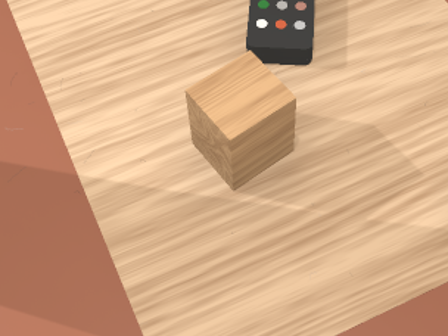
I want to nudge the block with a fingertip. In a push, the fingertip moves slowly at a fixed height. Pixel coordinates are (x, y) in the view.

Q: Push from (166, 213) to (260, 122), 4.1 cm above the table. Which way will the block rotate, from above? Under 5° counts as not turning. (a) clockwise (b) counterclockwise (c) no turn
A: b
